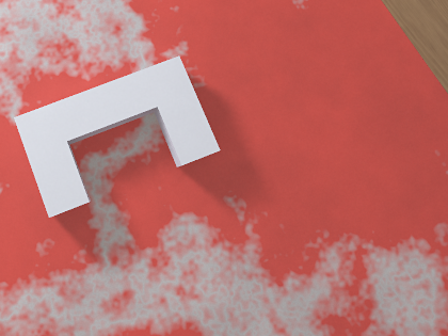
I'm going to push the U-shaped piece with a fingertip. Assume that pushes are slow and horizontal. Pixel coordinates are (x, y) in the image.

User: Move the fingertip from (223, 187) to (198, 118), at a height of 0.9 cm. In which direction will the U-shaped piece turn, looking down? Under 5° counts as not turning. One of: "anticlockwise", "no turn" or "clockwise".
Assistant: anticlockwise
